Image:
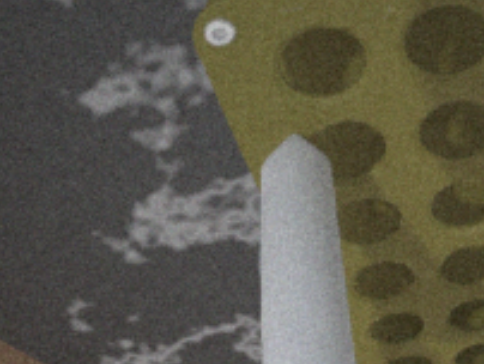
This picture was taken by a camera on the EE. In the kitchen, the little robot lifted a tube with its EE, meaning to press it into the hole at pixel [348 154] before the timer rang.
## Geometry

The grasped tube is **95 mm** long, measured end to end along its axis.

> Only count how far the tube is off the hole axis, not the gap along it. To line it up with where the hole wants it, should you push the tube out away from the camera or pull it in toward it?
Push out

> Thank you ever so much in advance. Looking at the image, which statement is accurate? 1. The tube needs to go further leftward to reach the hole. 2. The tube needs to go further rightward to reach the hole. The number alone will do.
2

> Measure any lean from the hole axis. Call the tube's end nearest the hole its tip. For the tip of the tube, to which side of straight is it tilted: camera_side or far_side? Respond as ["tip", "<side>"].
["tip", "far_side"]

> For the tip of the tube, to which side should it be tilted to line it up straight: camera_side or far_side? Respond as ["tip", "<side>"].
["tip", "camera_side"]

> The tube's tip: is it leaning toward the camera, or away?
away
